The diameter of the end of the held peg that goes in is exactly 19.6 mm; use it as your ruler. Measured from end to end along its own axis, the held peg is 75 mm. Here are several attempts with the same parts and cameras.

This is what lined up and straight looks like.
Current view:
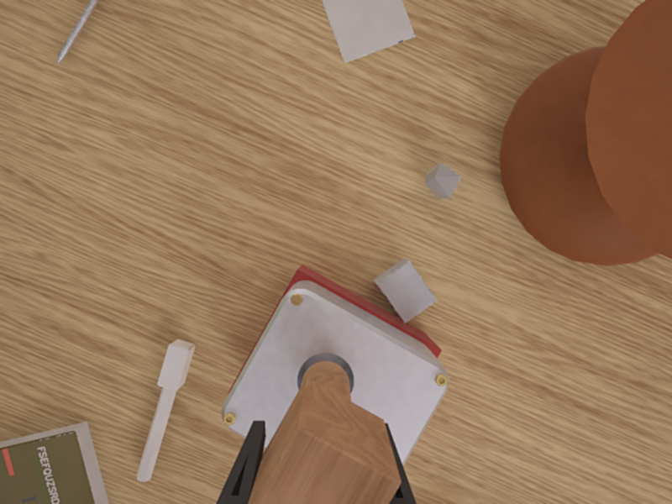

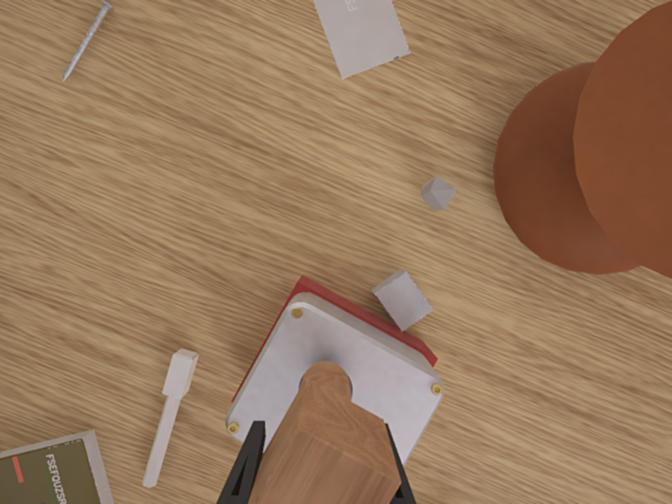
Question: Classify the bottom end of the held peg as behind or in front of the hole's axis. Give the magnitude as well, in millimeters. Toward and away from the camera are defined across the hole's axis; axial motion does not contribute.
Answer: in front, 6.7 mm

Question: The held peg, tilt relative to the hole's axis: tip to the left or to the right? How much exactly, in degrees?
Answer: 0 degrees

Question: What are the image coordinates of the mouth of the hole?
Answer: (325, 391)

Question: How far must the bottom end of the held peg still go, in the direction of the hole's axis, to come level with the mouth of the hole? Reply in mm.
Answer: 10.7 mm

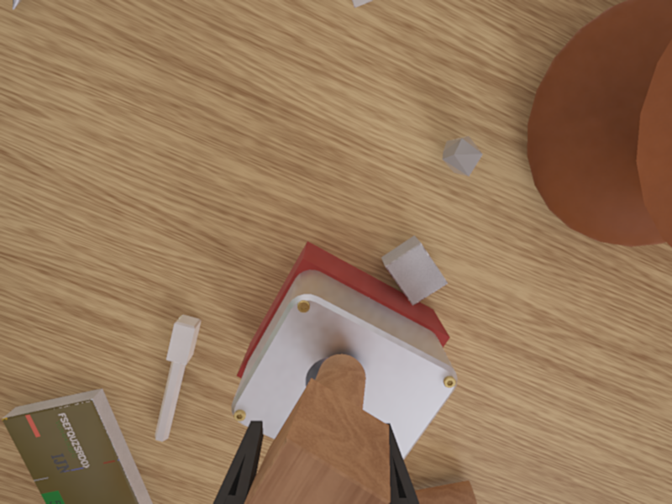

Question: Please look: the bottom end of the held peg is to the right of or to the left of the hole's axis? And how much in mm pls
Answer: right, 3.5 mm

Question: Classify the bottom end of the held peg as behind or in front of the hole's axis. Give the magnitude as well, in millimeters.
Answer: in front, 4.7 mm

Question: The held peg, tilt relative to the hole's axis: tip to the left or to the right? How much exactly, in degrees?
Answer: right, 7 degrees

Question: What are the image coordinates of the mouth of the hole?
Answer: (333, 382)

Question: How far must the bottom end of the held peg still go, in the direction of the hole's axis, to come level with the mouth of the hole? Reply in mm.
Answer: 3.8 mm
